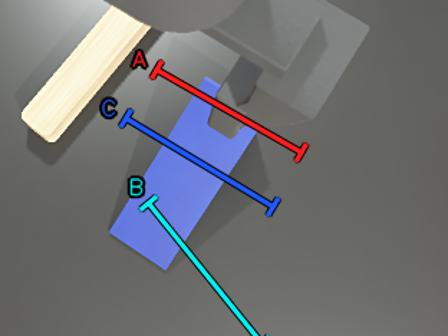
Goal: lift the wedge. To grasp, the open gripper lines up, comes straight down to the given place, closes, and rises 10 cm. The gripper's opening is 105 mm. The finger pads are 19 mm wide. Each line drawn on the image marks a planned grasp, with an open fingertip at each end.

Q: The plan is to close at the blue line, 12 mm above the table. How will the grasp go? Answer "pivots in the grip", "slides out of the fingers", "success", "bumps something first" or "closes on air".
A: success
